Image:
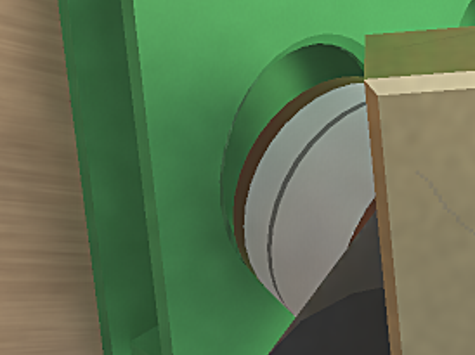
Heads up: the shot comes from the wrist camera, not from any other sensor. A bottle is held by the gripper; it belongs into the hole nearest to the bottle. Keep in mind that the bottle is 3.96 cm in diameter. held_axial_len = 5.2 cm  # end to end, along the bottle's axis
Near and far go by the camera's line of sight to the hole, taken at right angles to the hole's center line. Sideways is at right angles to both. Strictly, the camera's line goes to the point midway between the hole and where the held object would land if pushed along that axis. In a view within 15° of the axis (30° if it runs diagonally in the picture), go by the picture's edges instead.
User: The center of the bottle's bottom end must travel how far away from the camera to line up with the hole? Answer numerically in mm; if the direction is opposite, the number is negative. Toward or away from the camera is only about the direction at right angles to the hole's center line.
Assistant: +2.1
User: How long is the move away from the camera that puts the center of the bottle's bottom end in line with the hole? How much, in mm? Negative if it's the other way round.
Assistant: +2.1
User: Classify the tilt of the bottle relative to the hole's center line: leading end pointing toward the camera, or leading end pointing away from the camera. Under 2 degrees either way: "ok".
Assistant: Away
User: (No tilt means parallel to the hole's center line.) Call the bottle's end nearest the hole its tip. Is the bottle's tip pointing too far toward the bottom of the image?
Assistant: No
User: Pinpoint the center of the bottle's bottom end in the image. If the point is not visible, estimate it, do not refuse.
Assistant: (329, 182)
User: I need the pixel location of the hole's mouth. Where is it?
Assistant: (317, 156)
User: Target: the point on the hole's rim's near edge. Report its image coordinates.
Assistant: (239, 129)
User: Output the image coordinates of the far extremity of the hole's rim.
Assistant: (381, 178)
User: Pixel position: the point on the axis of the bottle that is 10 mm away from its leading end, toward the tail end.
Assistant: (362, 205)
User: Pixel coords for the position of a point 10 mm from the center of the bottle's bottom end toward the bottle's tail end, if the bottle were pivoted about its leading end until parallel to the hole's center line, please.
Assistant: (372, 197)
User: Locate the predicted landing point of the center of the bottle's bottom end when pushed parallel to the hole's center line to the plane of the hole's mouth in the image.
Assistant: (303, 173)
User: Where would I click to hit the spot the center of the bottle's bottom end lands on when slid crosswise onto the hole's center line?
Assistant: (343, 164)
